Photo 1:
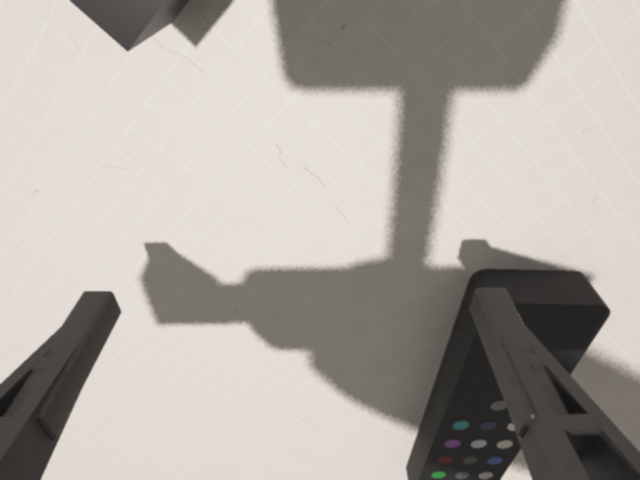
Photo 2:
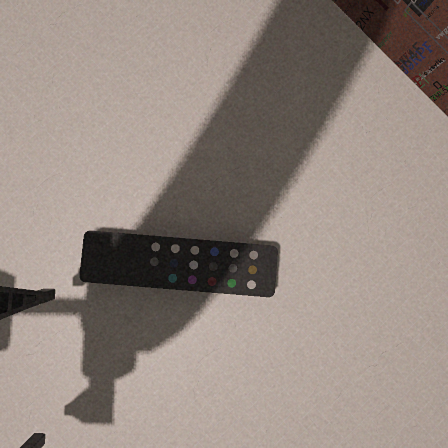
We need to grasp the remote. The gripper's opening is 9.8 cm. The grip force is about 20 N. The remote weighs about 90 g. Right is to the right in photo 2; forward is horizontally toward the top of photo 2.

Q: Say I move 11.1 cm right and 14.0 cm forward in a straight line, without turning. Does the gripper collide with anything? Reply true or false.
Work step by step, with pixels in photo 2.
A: Path of the gripper's tip: (44, 365) to (192, 181)
Height above the table: 3.0 cm to 3.0 cm
Nothing is in the way.
Answer: false
